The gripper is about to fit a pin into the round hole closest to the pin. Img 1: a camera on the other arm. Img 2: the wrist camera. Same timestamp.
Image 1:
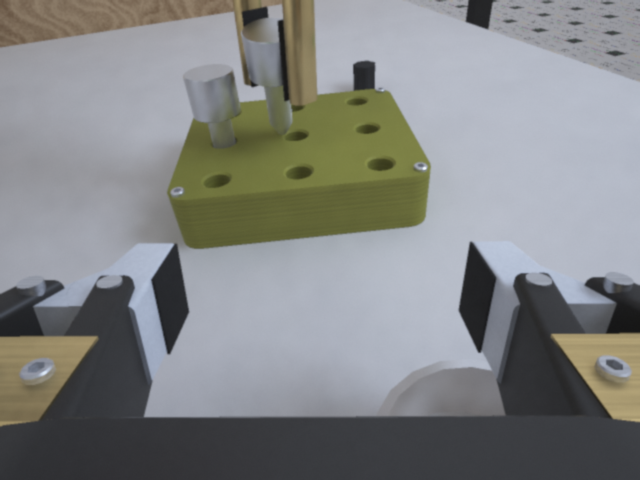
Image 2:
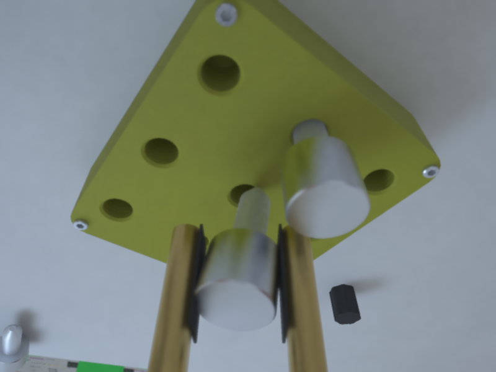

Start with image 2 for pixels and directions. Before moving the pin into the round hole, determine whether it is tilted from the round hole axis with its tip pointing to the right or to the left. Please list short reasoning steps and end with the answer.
Tip at (257, 191)
50 mm back along its center line: (235, 300)
If it were straight, that would be at (263, 313)
The difference has a component of 27.3 px to the left
At about 3.54 px/mm, that's 27.3 / 3.54 = 7.7 mm
Its tail end leans asin(7.7 / 50) = 9° that way, so its tip points to the right
=> Right
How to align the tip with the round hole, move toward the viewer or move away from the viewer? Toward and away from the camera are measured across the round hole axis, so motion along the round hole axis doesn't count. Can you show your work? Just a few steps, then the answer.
Image 2: tip at (257, 191), round hole at (245, 196)
Image 1: tip at (282, 132), round hole at (295, 134)
Let g be the gap along the axis, d the offset away from image 2's camera, and s the offset to the right in image 2
s ≈ 4.9 mm
In image 2 it looks -2.1 mm out along the axis: 0.71 g + 0.7 d - 0.02 s = -2.1
In image 1 it looks -6.5 mm across the axis (right is positive): 0.79 d - 0.62 s = -6.5
Solving: g = 1.5 mm, d = -4.4 mm
=> Away
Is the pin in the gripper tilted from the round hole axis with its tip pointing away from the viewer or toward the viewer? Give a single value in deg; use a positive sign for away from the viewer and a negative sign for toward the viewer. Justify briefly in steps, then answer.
If it were straight, the pin would be seen about 45° from end-on
It's seen about 38° from end-on
Its tail end leans 45 - 38 = 7° toward the viewer, so its tip points away from the viewer
=> 7
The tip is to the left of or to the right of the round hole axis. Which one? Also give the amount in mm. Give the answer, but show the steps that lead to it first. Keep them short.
Tip at (257, 191), round hole at (245, 196)
Gap along the axis ≈ 1.4 mm
Pushed straight in, it lands at (257, 188)
Its miss has a component of 12.5 px to the right
Scale that way ≈ 2.56 px/mm
Offset = 12.5 / 2.56 = 4.9 mm
=> 4.9 mm right
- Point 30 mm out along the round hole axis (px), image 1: (288, 75)
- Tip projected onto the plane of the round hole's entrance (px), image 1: (283, 135)
